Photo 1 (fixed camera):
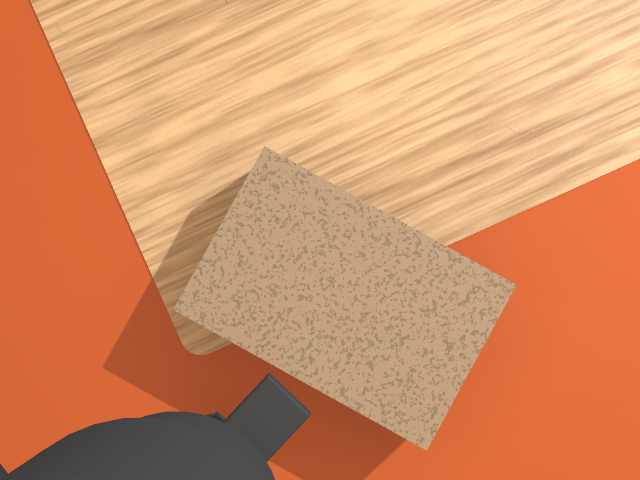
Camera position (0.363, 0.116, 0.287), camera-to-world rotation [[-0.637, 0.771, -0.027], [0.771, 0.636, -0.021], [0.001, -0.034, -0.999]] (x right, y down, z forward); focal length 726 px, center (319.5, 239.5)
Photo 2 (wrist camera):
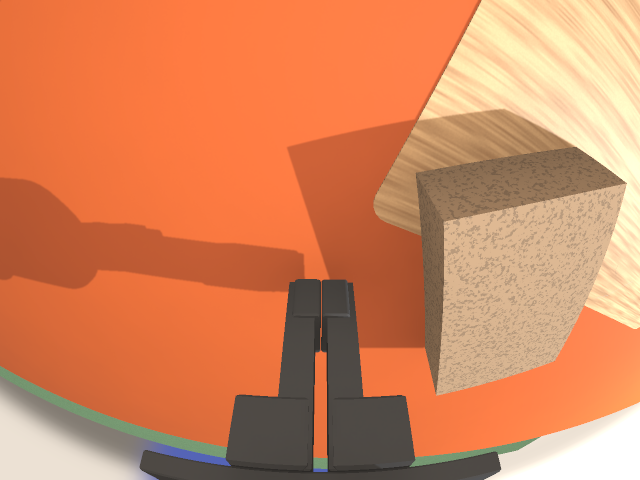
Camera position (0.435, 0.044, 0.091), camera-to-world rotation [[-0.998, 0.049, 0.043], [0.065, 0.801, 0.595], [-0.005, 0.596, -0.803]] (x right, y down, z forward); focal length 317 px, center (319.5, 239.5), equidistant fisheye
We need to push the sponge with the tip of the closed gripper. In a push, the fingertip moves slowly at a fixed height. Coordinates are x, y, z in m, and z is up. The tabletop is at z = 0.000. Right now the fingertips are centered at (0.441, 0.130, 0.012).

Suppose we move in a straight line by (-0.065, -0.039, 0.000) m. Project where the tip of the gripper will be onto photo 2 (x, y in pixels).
(512, 200)

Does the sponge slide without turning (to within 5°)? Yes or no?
No

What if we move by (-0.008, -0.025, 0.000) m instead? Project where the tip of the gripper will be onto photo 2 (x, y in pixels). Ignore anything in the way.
(341, 245)

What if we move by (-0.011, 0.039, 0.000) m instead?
(351, 354)

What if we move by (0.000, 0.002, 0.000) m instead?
(321, 303)
